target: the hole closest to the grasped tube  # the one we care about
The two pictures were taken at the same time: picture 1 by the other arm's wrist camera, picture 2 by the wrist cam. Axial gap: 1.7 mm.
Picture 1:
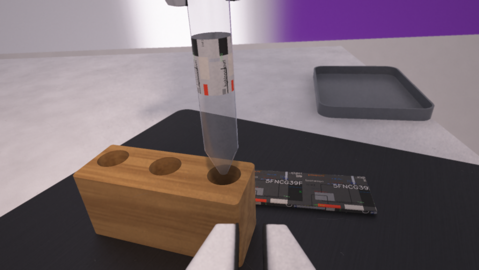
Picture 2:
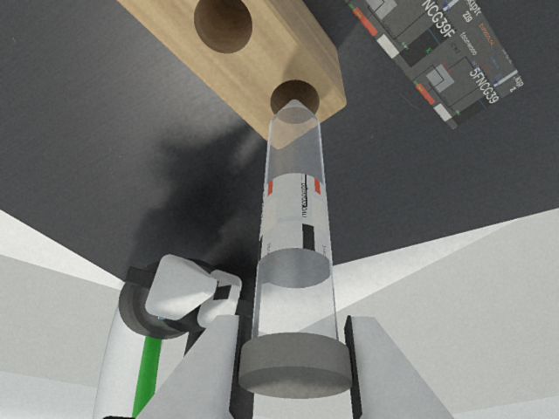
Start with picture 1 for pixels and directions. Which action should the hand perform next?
It's lined up and straight, so slide it straight in.
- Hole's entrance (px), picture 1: (224, 174)
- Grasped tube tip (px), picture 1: (223, 172)
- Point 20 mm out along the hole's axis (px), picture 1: (221, 149)
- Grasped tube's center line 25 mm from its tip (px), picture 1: (220, 140)
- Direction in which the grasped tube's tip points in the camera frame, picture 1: [0.05, 0.88, 0.48]
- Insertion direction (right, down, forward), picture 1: [0.05, 0.88, 0.48]
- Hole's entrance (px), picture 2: (294, 103)
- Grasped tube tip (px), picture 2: (294, 104)
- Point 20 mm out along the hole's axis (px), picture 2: (294, 127)
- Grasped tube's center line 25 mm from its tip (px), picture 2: (294, 136)
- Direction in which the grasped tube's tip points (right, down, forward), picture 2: [0.03, -0.75, 0.67]
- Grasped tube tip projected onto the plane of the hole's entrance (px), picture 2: (294, 102)
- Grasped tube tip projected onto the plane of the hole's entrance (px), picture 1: (223, 174)
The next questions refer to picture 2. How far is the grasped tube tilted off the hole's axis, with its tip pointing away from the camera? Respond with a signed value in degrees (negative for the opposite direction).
0
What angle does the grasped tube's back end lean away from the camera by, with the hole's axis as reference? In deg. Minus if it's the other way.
0
